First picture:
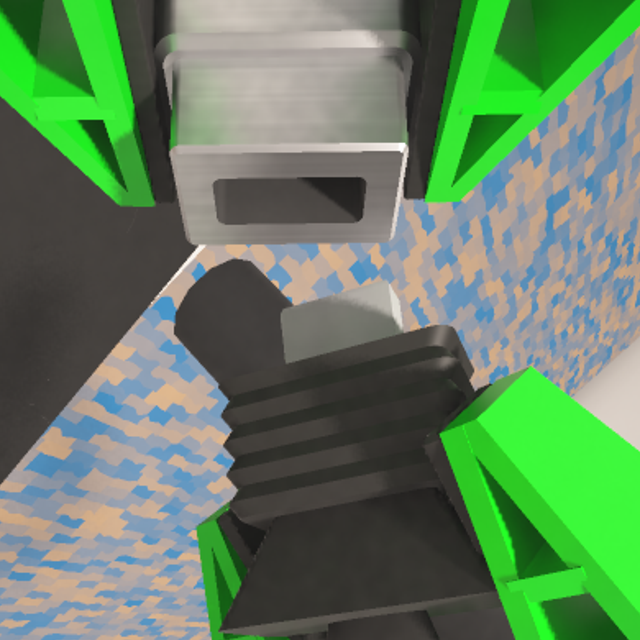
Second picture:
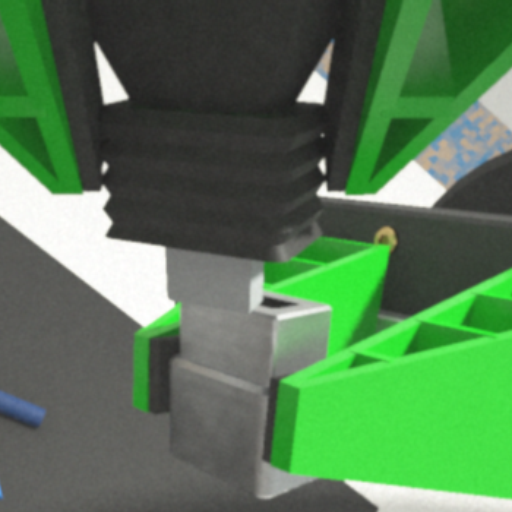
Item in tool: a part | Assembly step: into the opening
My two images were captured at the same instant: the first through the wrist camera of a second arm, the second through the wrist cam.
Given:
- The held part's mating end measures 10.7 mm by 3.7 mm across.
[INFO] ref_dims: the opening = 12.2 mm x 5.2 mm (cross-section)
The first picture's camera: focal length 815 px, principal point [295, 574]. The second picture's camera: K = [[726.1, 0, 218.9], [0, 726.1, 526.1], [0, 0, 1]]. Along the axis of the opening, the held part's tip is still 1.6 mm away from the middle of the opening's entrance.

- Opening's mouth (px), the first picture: [289, 201]
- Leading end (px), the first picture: [339, 302]
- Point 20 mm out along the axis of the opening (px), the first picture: [292, 425]
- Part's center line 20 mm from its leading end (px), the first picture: [363, 508]
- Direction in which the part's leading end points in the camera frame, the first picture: [-0.10, -0.98, 0.16]
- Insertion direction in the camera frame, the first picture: [-0.01, -0.96, 0.28]
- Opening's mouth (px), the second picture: [254, 298]
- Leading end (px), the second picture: [214, 302]
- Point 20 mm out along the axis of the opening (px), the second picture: [263, 125]
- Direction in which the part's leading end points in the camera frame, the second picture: [0.00, 0.80, 0.60]
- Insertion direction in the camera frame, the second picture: [-0.03, 0.88, 0.48]
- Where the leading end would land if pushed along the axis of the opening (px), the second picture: [213, 316]
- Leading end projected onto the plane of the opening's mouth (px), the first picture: [338, 287]

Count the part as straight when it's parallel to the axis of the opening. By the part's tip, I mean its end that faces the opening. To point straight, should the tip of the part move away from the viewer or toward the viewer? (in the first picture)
away

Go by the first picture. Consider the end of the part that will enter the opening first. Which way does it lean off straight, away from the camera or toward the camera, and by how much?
Toward the camera, 7°

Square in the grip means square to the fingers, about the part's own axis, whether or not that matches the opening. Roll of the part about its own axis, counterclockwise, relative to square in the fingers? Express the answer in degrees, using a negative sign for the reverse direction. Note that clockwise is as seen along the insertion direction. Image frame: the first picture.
-26

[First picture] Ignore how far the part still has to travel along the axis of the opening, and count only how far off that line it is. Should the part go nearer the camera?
Yes

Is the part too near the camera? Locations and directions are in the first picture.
No

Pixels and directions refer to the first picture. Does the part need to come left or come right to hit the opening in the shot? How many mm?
Left, 4.1 mm

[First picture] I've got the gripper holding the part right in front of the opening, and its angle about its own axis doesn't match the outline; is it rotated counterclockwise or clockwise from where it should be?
It's rotated 22° counterclockwise from where it should be.

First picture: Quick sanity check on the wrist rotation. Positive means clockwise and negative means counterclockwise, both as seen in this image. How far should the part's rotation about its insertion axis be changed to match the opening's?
22°

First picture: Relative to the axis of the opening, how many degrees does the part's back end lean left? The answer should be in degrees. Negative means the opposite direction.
-5

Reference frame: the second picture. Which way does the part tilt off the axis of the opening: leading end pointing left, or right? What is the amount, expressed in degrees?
1 degree right

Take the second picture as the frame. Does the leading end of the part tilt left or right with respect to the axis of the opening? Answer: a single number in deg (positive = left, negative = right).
-1
